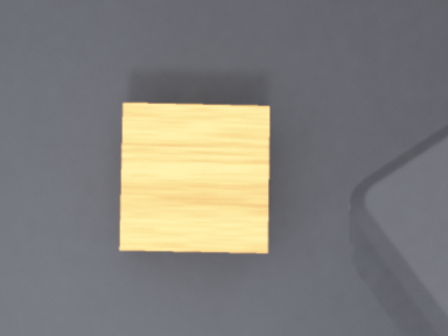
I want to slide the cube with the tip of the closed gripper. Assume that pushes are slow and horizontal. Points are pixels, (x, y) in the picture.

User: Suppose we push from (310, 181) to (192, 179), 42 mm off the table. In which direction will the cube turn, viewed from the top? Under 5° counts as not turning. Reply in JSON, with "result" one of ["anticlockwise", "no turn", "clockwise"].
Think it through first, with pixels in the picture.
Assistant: In the picture, it goes mostly left.
The center of mass is at (191, 181).
The push's line passes through the center of mass.
Pushing left, through the center of mass, slides it with almost no turn.
Answer: {"result": "no turn"}
